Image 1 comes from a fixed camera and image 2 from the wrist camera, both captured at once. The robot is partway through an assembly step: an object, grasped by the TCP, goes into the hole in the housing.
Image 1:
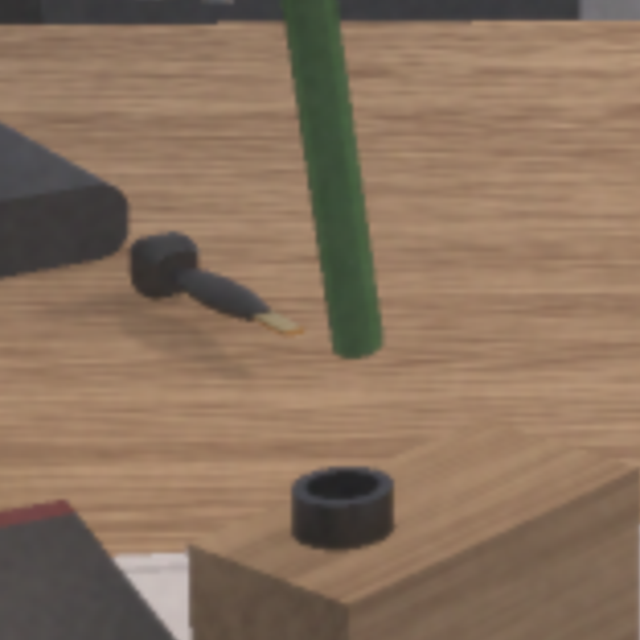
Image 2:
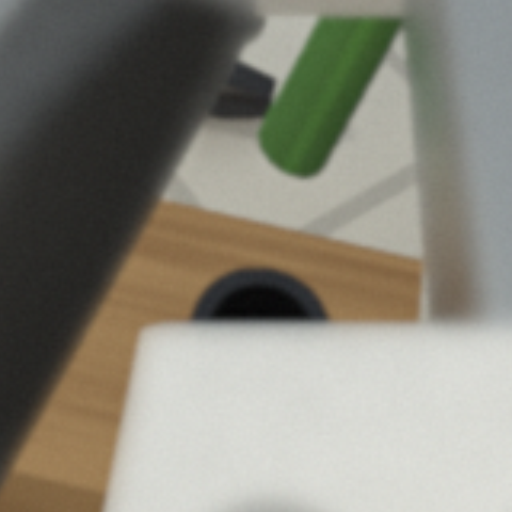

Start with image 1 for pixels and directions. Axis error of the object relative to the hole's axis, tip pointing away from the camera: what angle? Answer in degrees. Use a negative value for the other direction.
13

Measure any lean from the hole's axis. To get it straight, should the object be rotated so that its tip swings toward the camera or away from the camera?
Toward the camera

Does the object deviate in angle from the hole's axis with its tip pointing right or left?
Right

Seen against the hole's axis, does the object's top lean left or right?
Left

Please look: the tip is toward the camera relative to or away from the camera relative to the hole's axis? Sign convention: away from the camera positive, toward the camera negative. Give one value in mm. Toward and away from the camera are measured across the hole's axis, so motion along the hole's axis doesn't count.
-1.2
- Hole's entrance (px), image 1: (342, 485)
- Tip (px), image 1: (358, 344)
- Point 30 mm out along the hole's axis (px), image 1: (338, 292)
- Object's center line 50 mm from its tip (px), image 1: (315, 43)
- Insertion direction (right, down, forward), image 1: [0.00, 0.99, 0.14]
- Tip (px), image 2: (292, 147)
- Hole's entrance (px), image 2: (261, 330)
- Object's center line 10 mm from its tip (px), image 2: (333, 72)
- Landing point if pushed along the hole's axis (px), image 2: (255, 305)
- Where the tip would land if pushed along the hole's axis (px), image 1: (361, 487)
